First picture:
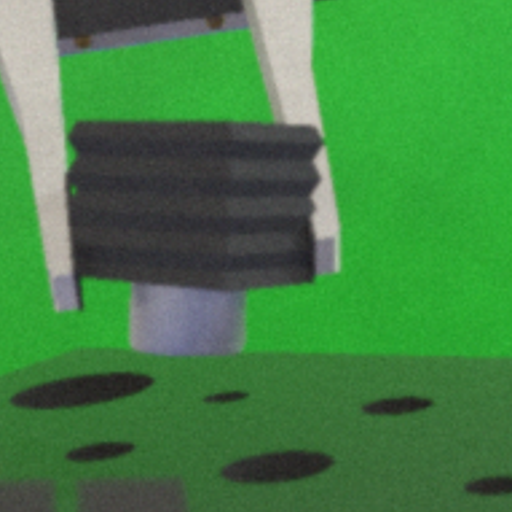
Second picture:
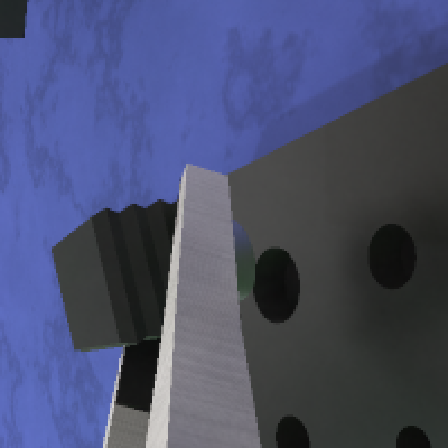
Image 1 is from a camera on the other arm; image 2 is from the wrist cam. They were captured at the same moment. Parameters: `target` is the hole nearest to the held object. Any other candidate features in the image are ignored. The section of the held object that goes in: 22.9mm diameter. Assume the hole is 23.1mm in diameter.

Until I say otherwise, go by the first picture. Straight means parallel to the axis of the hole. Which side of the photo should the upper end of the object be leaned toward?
The left.

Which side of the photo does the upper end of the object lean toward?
The right.

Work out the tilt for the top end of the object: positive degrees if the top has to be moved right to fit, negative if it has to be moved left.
-9°

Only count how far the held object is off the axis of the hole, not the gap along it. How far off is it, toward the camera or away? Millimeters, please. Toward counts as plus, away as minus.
-4.1 mm

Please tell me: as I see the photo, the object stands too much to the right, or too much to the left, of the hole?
Too much to the left

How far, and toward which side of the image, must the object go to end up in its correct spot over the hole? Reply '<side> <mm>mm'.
right 15.4mm

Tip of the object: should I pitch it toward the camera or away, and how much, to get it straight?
Away, 4°

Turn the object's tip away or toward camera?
away

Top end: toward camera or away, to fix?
toward
